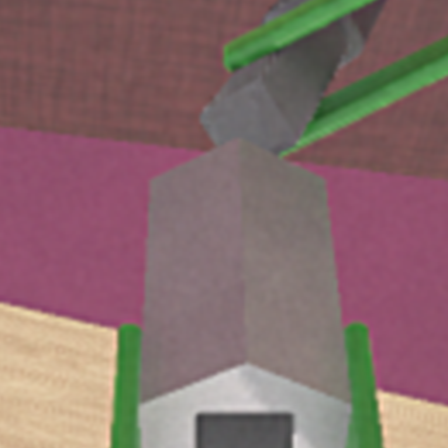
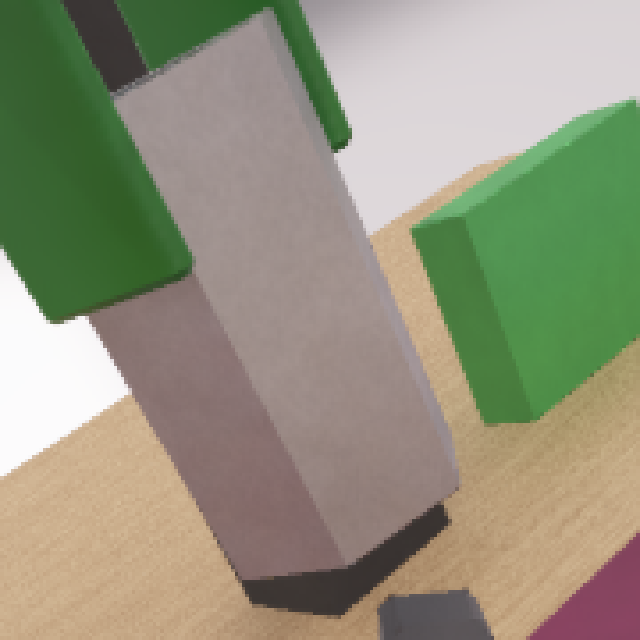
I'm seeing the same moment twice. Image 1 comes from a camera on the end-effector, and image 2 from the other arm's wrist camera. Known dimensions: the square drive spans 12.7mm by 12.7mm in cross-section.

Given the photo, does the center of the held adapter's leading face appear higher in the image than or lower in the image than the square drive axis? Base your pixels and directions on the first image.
lower

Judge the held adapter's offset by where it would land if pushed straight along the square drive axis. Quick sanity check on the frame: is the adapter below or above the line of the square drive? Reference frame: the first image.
Below

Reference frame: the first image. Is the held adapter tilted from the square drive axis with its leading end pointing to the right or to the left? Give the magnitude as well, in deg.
14° left

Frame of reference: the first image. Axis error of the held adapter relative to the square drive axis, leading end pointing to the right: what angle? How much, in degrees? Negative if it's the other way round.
-14

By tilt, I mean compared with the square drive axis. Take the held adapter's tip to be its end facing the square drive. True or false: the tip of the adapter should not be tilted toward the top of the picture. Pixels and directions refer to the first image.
True

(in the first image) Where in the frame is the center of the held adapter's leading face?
(236, 217)

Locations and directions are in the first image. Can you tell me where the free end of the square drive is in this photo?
(245, 133)

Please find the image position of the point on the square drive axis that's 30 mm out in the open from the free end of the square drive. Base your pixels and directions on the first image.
(199, 201)

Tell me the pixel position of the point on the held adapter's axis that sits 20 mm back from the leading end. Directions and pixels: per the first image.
(239, 303)

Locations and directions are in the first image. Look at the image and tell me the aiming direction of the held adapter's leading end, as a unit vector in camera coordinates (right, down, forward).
[0.01, -0.76, 0.65]

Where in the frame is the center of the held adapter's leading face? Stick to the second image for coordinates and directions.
(350, 507)

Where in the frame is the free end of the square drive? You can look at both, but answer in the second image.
(433, 607)

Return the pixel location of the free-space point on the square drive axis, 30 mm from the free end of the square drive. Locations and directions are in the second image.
(424, 347)

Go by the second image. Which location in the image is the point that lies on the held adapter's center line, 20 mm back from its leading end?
(270, 348)

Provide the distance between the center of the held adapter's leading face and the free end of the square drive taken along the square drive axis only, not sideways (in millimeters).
11.7

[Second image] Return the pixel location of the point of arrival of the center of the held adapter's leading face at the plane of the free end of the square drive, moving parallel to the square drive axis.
(356, 599)

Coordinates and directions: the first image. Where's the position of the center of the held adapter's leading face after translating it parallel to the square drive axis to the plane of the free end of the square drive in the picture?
(251, 190)
